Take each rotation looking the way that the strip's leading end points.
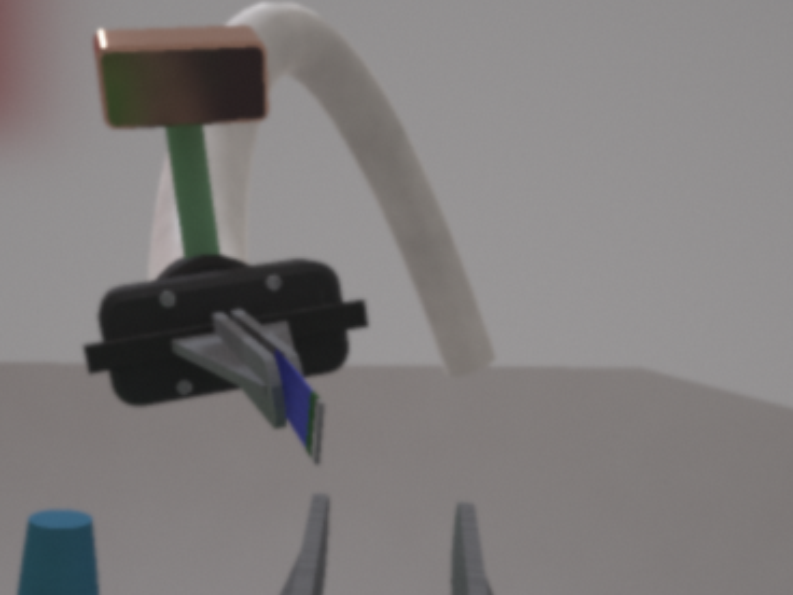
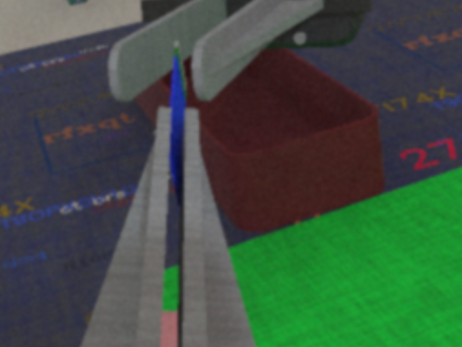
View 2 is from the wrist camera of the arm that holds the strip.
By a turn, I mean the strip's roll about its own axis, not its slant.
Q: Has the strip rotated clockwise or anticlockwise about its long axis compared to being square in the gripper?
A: Anticlockwise
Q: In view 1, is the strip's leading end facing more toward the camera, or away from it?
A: Toward
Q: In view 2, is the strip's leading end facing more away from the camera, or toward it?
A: Away
